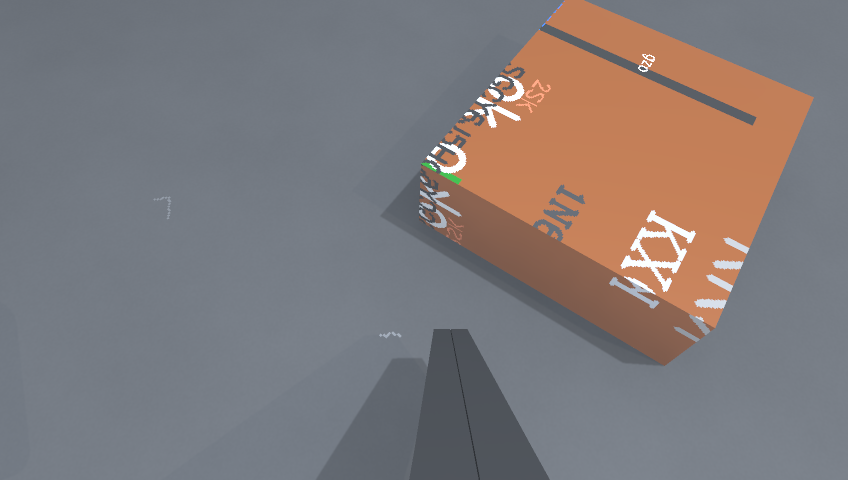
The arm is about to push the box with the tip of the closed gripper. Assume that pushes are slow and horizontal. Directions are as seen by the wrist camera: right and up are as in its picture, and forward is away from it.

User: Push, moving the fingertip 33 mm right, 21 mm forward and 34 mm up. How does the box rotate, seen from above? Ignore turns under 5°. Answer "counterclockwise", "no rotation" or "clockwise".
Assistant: no rotation

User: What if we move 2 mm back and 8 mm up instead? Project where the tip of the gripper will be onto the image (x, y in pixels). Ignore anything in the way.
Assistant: (449, 322)

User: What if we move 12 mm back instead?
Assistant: (451, 367)
